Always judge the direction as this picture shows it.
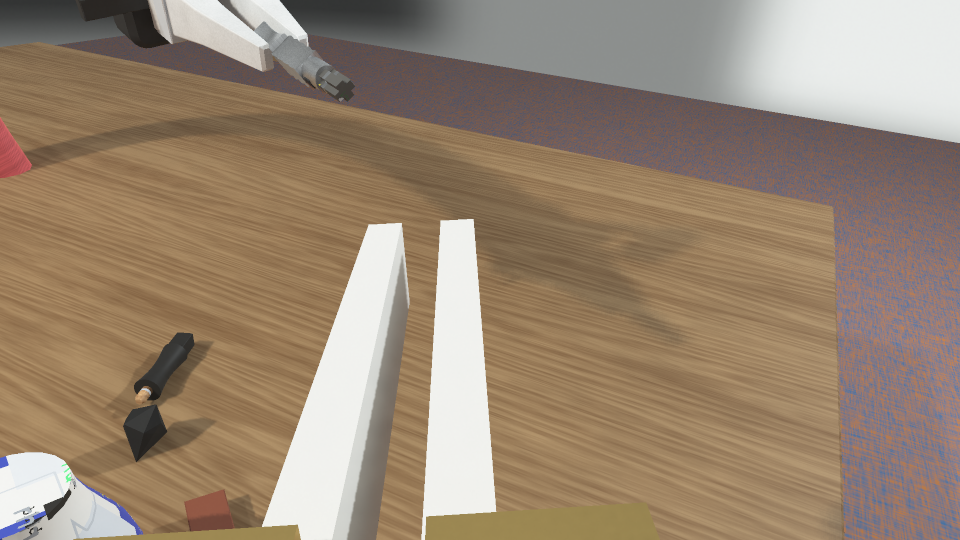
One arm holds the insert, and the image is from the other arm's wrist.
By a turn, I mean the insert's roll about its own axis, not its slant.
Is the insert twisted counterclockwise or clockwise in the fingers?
counterclockwise
